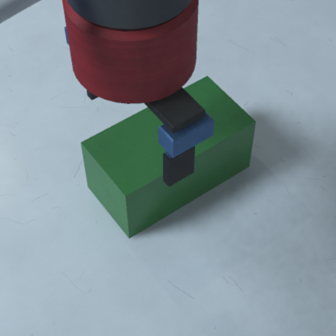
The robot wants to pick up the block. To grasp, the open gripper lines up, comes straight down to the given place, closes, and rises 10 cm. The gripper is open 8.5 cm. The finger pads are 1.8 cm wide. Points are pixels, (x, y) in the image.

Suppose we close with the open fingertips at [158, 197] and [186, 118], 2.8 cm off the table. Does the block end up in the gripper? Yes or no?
No
